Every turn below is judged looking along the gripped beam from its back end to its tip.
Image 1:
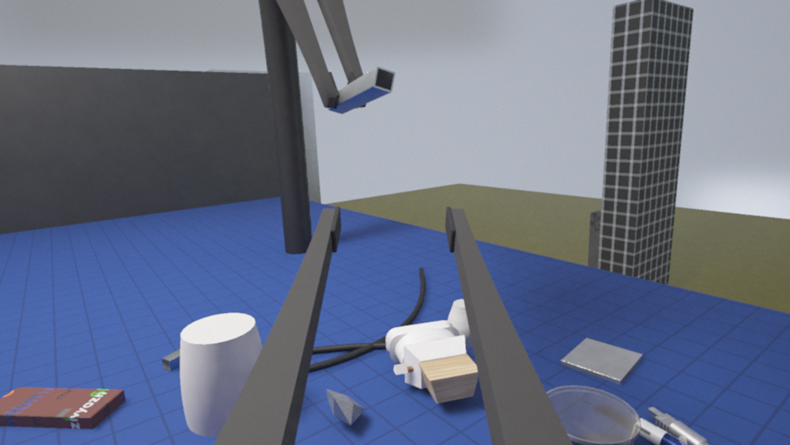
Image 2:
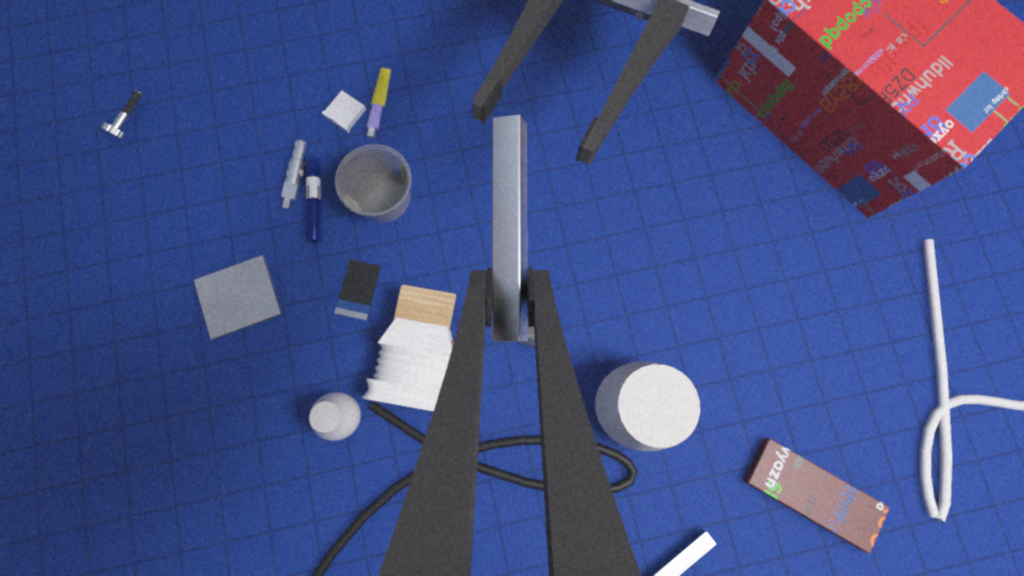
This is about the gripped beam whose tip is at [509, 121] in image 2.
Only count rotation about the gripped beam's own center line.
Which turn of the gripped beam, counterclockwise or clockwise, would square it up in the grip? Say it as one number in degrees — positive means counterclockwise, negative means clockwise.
-16
